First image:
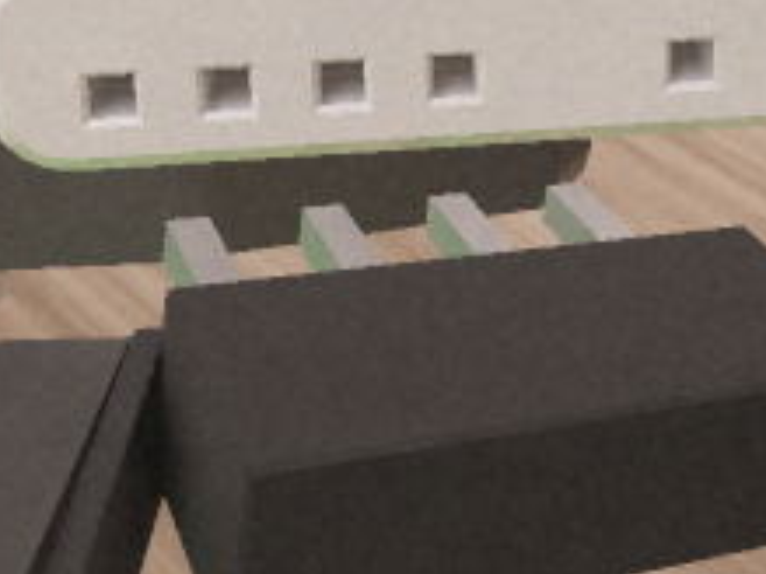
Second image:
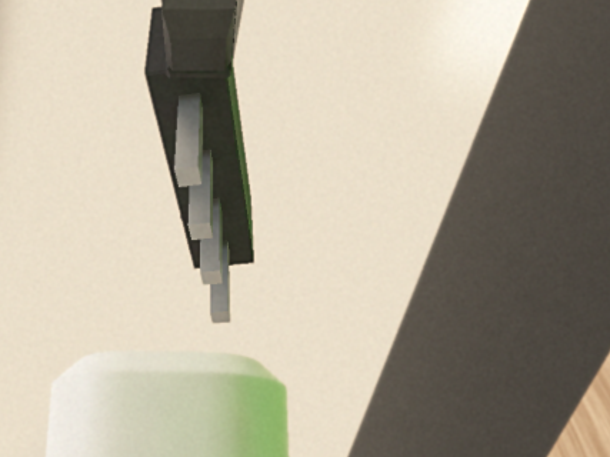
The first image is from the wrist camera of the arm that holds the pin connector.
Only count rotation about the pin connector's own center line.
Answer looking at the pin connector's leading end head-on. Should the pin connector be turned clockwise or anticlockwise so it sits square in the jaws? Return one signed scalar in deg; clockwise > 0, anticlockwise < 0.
9
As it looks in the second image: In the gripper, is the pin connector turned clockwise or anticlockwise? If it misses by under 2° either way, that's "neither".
Anticlockwise
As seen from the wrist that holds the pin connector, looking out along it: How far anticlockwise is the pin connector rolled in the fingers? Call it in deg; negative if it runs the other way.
-9
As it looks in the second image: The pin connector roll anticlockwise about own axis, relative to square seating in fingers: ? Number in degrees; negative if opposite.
9
